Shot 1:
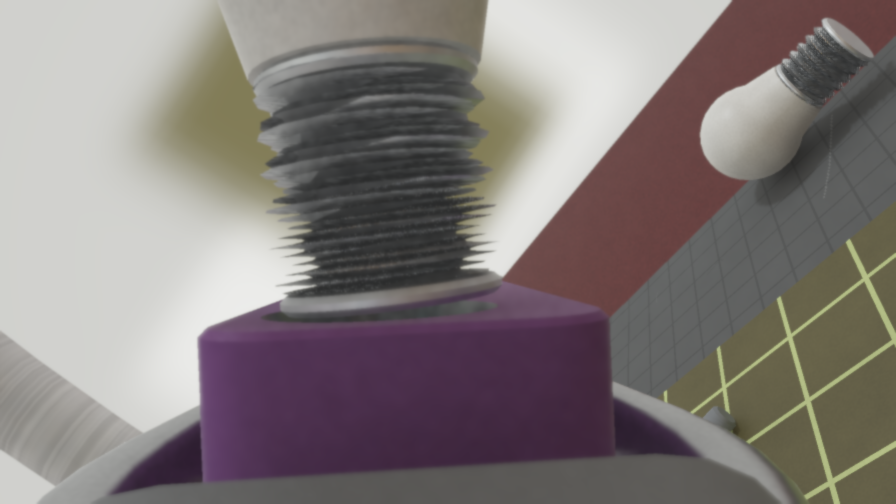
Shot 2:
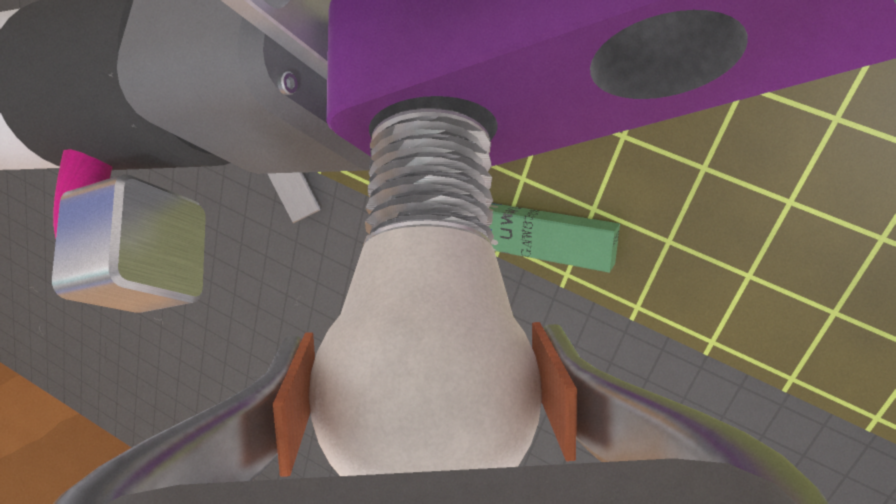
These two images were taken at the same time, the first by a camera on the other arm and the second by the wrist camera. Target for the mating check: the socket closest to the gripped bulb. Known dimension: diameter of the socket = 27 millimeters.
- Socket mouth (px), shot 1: (381, 309)
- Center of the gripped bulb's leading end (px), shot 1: (393, 301)
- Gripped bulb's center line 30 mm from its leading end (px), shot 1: (362, 37)
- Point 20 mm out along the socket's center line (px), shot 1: (373, 136)
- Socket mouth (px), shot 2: (433, 130)
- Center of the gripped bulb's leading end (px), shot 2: (430, 139)
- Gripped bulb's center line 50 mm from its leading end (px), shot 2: (426, 373)
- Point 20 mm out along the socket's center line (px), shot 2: (436, 219)
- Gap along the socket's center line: 1 mm
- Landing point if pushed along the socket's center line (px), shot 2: (430, 135)
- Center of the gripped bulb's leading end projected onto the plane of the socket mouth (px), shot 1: (394, 310)
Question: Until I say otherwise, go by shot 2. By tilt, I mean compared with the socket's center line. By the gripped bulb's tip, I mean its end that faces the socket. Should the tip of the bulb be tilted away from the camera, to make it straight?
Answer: No
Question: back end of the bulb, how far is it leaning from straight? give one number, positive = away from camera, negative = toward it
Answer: -3°
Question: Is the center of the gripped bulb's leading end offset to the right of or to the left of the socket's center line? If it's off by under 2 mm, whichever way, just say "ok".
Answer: ok
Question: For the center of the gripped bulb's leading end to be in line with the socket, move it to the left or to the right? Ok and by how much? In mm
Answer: Right, 1 mm
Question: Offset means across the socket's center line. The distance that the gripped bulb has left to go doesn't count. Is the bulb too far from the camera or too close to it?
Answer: Too far from the camera, by 2 mm.
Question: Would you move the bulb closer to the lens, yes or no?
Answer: Yes
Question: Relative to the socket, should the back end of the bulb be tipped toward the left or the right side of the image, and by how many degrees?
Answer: Toward the right side, 3 degrees
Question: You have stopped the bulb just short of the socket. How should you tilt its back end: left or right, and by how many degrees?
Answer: Right, 3°
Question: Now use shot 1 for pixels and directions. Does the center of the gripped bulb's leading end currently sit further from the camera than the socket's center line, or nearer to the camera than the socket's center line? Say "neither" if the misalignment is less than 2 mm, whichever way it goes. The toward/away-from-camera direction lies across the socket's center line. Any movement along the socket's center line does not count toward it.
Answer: neither
